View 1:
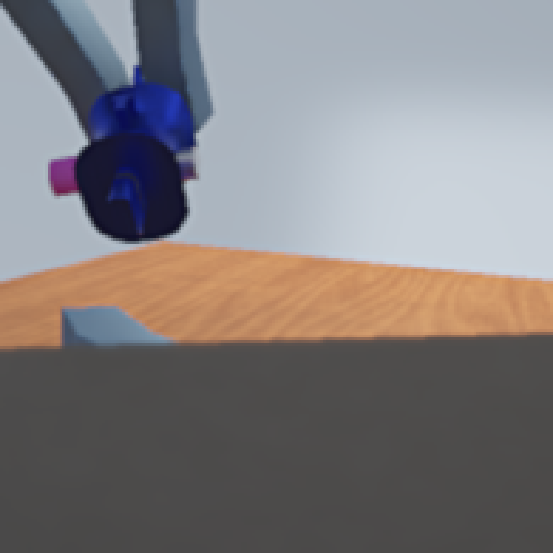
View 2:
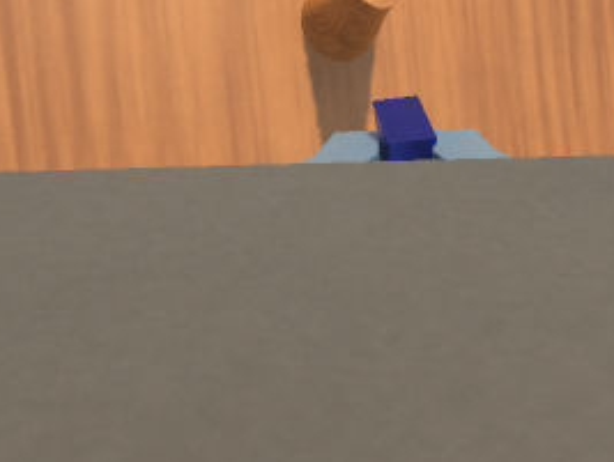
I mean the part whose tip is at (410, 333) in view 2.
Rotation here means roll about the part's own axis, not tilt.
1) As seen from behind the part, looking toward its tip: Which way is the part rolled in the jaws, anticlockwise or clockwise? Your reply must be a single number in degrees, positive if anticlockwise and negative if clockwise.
11
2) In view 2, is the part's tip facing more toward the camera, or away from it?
away
